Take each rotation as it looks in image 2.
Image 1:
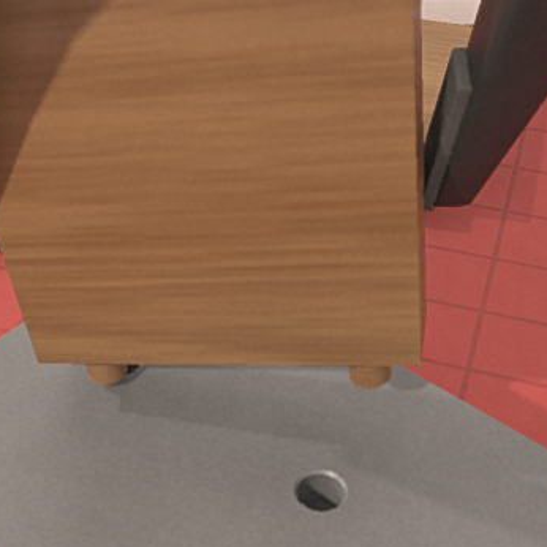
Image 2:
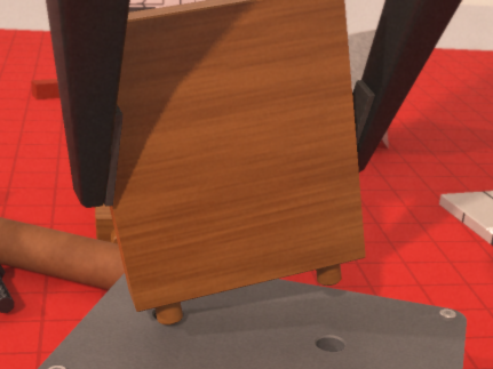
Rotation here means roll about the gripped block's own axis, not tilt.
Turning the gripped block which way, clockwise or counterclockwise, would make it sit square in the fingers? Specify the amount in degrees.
Counterclockwise, 13°
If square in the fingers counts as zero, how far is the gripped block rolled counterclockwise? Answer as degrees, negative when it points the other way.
-13
